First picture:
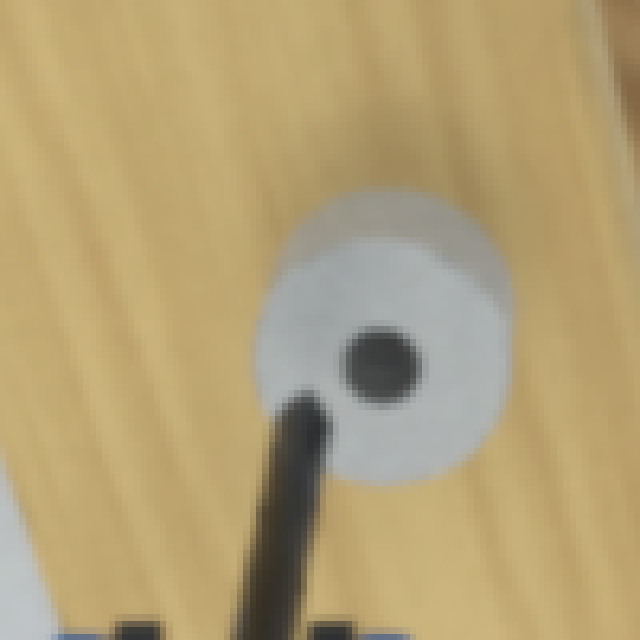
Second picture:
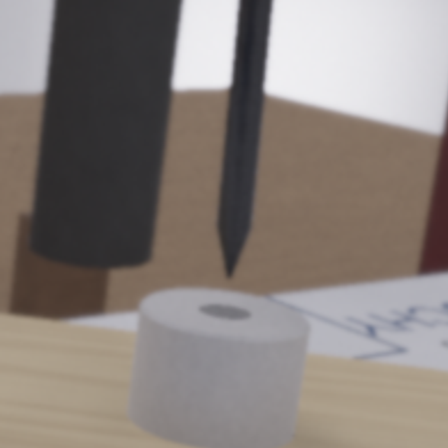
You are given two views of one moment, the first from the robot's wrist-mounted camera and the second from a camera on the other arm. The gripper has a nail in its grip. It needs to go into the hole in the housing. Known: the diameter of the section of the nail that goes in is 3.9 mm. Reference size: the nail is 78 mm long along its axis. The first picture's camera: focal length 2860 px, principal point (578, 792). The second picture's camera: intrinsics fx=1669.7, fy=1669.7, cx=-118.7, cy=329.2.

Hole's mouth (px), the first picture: (381, 366)
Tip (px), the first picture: (309, 393)
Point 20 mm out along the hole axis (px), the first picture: (362, 473)
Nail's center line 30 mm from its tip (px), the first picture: (274, 584)
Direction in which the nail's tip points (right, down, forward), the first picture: [-0.01, -0.51, 0.86]
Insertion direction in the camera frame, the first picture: [0.00, -0.47, 0.88]
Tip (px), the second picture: (228, 278)
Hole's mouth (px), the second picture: (225, 311)
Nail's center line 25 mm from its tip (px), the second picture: (251, 49)
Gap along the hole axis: 2.4 mm
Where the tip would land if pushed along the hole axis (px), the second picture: (226, 299)
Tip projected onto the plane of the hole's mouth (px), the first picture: (312, 380)
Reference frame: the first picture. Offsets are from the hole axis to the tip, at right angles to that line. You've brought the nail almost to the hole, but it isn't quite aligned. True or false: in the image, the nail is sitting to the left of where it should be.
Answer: True
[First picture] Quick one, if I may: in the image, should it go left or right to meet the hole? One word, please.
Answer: right
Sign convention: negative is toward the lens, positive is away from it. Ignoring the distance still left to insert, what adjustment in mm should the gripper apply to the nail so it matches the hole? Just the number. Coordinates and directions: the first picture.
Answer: -2.1
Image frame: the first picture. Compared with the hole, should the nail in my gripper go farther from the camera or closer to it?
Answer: It should go closer to the camera.
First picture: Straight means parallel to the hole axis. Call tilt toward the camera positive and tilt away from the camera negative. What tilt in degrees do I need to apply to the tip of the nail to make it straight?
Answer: -2°
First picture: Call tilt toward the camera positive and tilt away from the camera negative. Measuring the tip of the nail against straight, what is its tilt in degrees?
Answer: +2°
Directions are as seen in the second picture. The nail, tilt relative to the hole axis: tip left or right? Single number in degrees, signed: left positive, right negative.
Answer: -2
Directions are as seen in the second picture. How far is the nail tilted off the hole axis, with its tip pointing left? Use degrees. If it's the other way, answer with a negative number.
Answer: -2
